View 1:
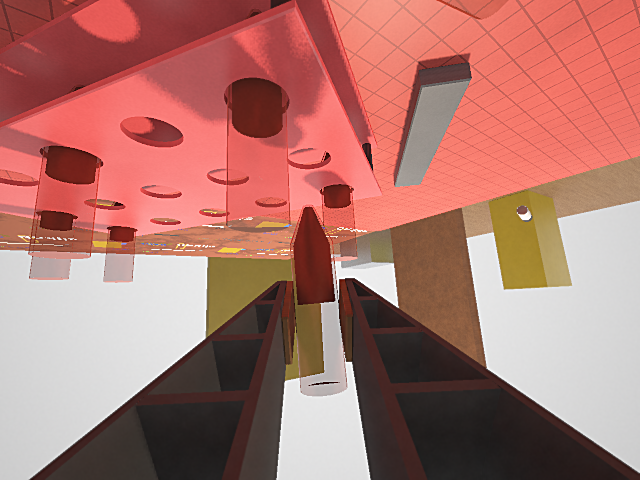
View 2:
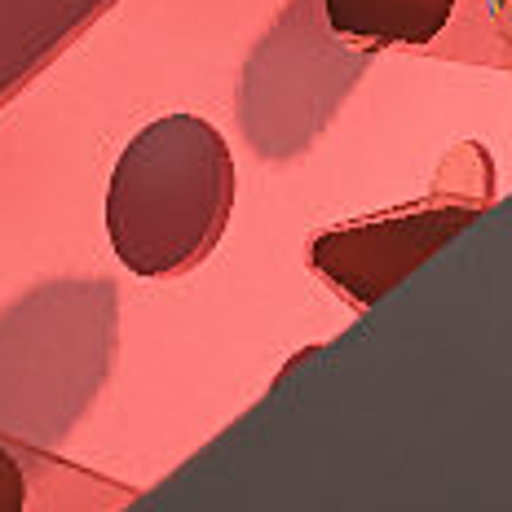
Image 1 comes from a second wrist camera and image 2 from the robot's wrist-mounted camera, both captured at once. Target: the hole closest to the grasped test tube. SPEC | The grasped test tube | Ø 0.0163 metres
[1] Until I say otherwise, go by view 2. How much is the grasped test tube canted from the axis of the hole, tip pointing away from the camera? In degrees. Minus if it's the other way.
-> 1
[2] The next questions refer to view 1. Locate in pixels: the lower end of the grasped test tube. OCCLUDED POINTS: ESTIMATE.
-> [308, 206]
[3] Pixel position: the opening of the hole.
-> [308, 159]
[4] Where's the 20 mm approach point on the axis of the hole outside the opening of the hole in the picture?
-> [311, 206]
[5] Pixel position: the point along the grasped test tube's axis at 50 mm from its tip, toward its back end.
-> [319, 340]
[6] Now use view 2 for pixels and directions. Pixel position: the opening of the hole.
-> [174, 197]
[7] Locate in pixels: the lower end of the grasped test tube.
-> [315, 250]
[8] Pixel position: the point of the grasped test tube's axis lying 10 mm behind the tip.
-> [396, 267]
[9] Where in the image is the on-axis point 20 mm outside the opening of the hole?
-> [319, 235]
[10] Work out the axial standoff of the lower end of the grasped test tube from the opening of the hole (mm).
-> 20.0 mm
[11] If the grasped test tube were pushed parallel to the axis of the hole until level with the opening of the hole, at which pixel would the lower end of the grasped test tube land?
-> [170, 211]
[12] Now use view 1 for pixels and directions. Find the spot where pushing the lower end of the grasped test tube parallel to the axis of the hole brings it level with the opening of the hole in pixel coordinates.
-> [305, 158]
